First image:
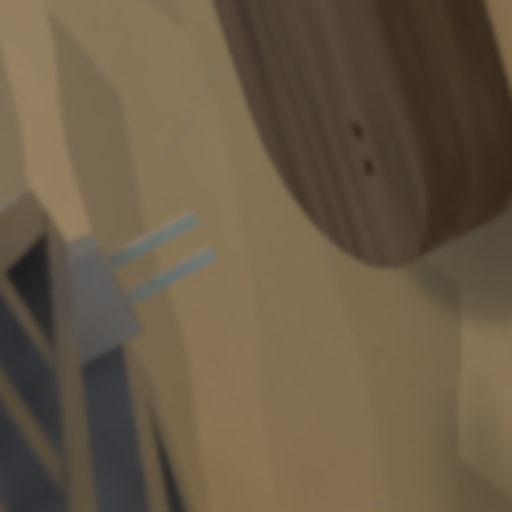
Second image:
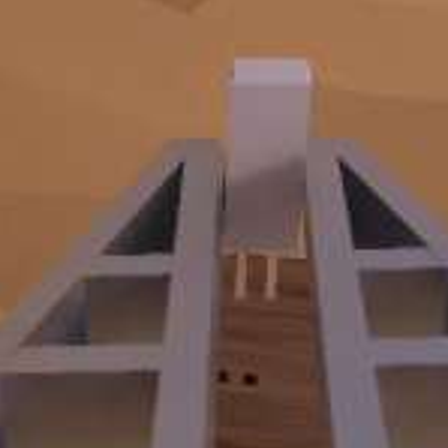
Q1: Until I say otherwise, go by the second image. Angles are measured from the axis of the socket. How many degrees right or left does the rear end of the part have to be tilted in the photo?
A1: 11° right.
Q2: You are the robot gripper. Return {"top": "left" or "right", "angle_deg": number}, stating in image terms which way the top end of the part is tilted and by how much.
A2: {"top": "left", "angle_deg": 11}
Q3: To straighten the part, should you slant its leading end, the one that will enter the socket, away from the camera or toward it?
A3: away
